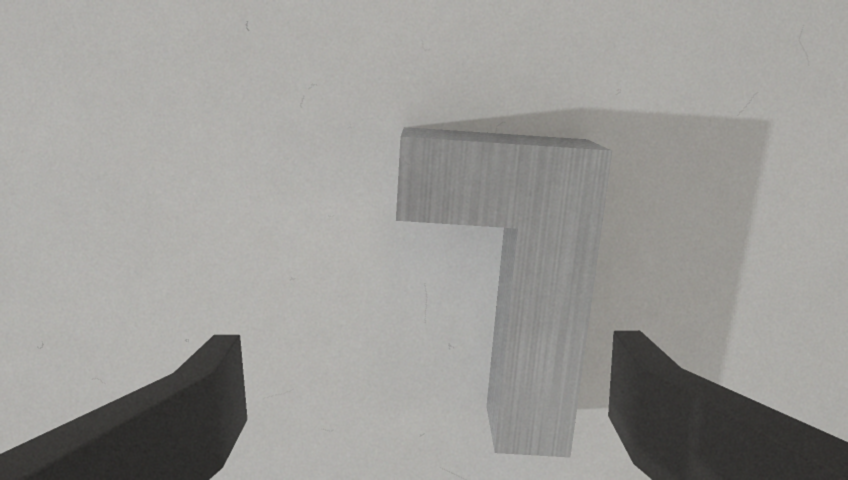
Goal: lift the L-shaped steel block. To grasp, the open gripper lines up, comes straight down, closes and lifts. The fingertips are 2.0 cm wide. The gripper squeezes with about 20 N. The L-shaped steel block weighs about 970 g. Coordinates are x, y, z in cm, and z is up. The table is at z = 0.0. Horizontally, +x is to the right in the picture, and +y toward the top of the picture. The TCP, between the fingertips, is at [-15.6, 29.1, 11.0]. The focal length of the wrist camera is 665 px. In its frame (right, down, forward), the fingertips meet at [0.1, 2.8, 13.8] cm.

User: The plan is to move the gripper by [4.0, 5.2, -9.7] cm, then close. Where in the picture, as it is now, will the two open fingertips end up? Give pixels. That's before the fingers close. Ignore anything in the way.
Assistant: [432, 99] and [663, 96]

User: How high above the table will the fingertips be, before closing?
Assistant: 1.3 cm

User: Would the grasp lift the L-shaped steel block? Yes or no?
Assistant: No

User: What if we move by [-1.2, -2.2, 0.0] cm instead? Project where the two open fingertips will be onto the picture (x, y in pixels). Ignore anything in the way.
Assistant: [194, 470] and [546, 466]

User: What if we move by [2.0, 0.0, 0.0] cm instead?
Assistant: [340, 378] and [707, 374]

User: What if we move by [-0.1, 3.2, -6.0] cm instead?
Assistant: [287, 178] and [556, 175]

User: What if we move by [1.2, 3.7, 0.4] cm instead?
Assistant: [288, 207] and [695, 203]

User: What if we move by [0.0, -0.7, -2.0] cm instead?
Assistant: [268, 367] and [585, 363]

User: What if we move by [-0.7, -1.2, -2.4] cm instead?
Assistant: [246, 379] and [554, 376]

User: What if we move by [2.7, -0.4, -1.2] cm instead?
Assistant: [376, 371] and [711, 367]

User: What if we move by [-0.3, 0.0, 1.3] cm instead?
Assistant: [207, 409] and [611, 405]
